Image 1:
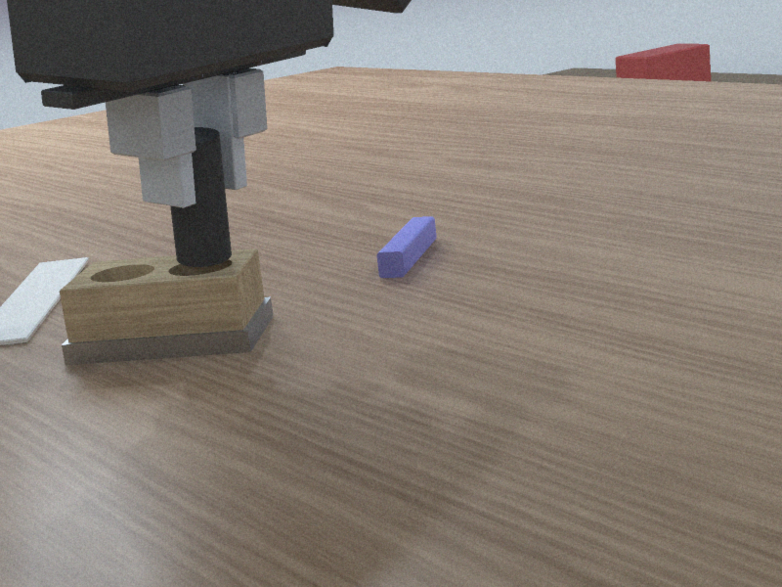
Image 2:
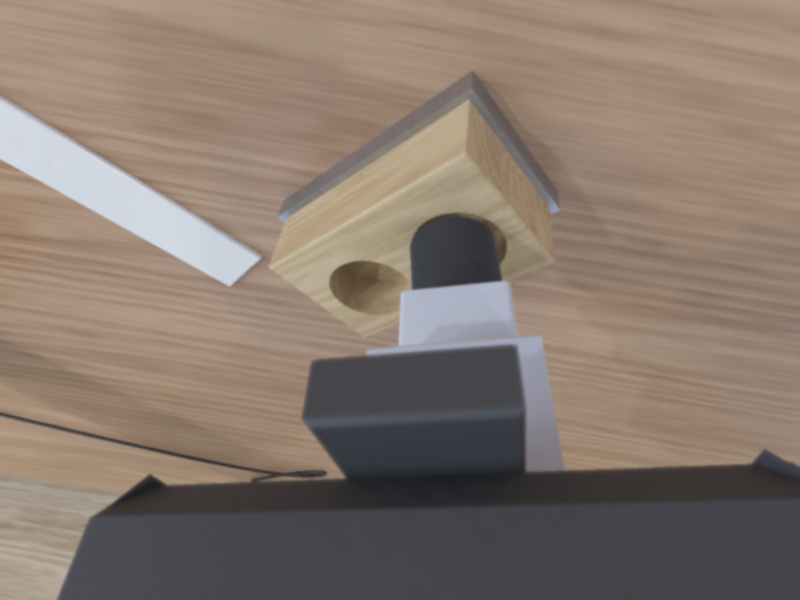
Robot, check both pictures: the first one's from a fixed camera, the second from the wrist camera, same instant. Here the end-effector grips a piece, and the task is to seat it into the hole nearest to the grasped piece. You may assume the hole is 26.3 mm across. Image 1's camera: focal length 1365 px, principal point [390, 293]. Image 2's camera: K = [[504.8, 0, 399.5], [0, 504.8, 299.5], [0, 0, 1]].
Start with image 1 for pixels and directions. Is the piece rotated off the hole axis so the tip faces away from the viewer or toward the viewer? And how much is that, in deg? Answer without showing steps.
Away, 9 degrees
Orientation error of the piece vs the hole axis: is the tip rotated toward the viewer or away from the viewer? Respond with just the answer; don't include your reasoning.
Away
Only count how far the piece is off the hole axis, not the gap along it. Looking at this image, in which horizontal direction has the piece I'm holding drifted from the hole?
To the right.
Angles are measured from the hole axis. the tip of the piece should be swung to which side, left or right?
right
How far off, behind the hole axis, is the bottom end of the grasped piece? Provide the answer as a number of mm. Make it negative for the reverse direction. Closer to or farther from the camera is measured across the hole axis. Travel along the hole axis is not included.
3.7
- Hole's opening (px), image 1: [200, 266]
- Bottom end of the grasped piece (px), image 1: [204, 256]
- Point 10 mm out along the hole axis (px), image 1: [196, 243]
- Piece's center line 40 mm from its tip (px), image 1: [194, 163]
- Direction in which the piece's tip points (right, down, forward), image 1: [0.05, 0.91, 0.40]
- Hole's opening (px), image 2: [458, 248]
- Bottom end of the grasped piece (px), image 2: [452, 246]
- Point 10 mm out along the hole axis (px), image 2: [456, 276]
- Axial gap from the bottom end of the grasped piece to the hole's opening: 3.2 mm
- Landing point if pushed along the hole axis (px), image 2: [452, 238]
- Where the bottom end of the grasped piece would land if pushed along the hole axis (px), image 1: [205, 264]
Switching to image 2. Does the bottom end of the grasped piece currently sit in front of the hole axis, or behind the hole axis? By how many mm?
In front, 3.9 mm
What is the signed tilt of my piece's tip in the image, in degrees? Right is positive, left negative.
-8°
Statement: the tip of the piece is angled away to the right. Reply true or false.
false
